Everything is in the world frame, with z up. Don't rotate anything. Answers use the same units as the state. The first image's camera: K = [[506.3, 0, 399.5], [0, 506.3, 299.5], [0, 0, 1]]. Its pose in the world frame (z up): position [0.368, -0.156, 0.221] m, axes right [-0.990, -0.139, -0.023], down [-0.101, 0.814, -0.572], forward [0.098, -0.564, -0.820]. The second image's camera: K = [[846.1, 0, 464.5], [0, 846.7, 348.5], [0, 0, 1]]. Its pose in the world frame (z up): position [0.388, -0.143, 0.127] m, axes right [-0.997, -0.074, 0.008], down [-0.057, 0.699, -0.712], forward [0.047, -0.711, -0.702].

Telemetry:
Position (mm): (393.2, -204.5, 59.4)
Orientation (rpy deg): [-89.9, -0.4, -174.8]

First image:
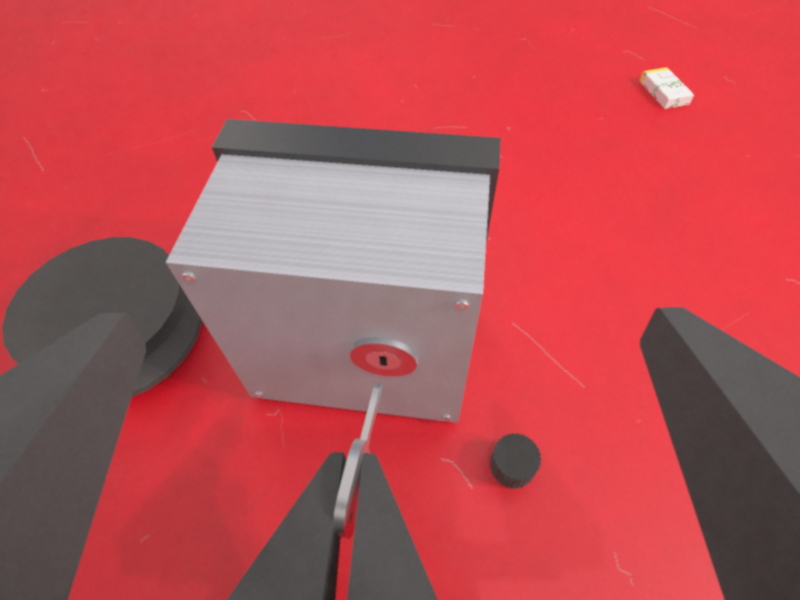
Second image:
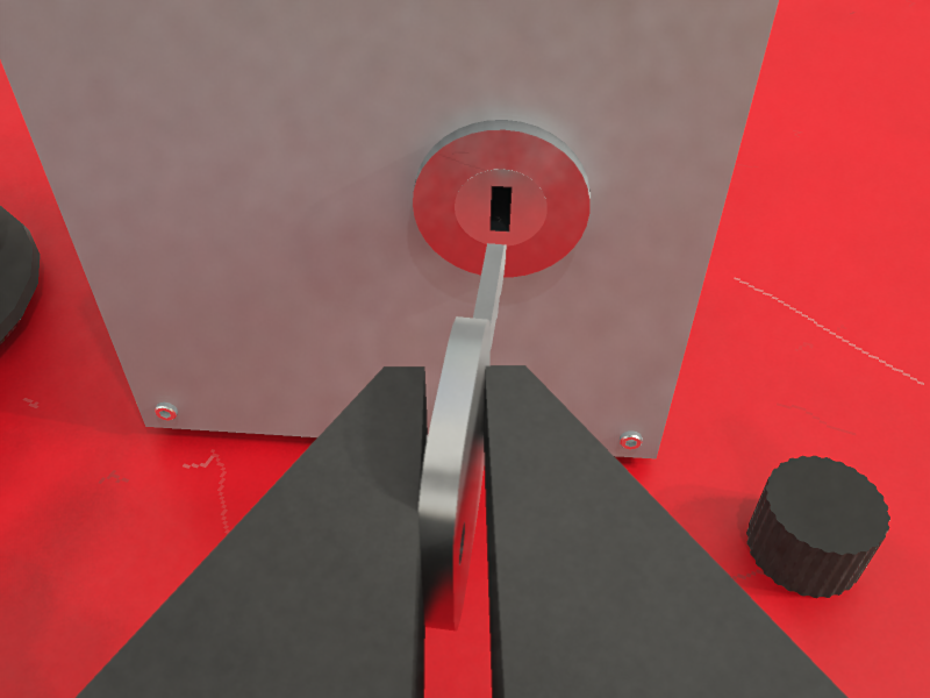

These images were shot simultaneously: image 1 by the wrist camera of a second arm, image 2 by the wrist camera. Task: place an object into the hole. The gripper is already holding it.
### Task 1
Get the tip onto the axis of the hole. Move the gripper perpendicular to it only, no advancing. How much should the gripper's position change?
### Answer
(0.0, 0.0, 0.0)
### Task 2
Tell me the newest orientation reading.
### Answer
[-89.9, -0.4, -174.8]
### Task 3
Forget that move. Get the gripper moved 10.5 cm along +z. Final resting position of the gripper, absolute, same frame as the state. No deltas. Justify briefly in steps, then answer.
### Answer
Now at (393.2, -204.5, 59.4)
Move by (0.0, 0.0, 105.0)
x: 393.2 + 0.0 = 393.2
y: -204.5 + 0.0 = -204.5
z: 59.4 + 105.0 = 164.4
=> (393.2, -204.5, 164.4)
